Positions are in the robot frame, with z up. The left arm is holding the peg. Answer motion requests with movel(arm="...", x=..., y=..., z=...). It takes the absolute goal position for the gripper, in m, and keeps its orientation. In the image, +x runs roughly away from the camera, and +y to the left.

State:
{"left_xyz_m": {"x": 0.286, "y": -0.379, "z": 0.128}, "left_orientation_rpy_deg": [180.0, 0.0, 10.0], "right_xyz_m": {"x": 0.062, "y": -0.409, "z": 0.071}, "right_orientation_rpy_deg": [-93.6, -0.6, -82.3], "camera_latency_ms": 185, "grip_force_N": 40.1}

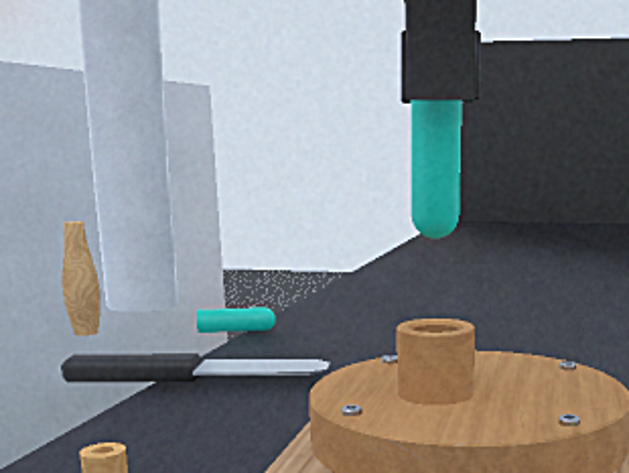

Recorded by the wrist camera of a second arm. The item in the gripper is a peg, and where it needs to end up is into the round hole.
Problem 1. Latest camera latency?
185 ms
